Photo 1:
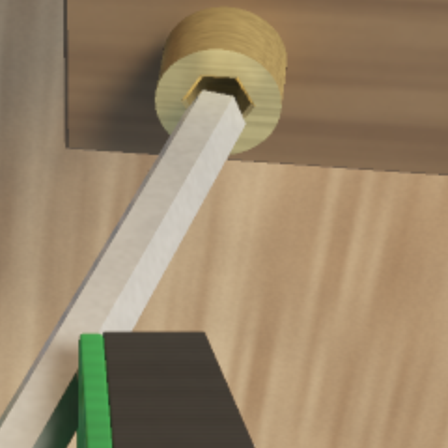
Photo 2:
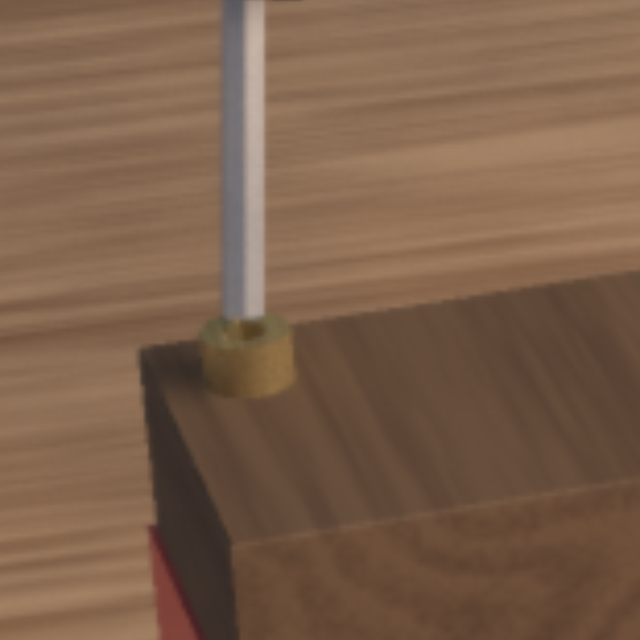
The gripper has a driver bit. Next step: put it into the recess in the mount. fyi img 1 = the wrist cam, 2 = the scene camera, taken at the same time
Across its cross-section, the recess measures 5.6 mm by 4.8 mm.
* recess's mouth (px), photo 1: [218, 103]
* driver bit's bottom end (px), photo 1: [216, 116]
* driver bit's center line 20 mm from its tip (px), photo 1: [147, 234]
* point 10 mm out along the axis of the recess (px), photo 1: [207, 174]
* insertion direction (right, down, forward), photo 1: [0.16, -0.72, 0.68]
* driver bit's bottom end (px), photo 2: [242, 316]
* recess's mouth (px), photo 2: [244, 330]
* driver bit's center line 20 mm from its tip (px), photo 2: [242, 148]
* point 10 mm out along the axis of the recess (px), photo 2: [236, 252]
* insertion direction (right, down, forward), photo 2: [0.04, 0.87, 0.49]
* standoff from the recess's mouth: 2 mm
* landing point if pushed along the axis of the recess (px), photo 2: [244, 330]
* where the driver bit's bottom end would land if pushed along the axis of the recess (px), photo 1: [217, 104]
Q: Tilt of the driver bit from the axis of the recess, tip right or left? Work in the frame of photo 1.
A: right
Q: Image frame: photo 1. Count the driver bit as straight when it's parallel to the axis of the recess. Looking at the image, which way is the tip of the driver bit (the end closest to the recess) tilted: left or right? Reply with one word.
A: right
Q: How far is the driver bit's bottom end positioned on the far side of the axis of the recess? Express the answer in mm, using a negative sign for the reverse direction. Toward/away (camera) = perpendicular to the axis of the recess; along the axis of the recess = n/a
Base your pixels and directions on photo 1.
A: 0
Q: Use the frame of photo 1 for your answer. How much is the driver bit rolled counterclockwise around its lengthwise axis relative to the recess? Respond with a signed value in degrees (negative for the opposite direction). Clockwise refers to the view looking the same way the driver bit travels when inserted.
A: -2
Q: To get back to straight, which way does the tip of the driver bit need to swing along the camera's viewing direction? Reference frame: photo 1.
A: Toward the camera
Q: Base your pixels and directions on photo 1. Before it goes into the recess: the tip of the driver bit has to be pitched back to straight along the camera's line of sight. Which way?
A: Toward the lens
